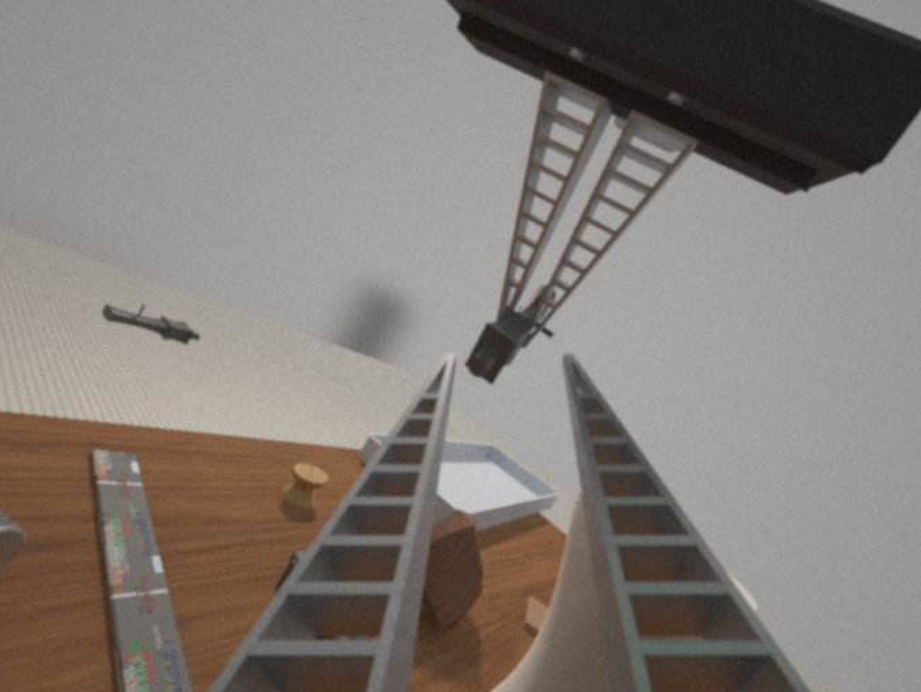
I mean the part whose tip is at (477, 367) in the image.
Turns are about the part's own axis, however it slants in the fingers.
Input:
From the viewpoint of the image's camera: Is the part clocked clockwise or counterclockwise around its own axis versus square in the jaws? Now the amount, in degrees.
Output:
Clockwise, 7°
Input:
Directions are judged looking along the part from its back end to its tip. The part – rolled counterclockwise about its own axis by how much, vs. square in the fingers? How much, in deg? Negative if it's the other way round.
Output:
+7
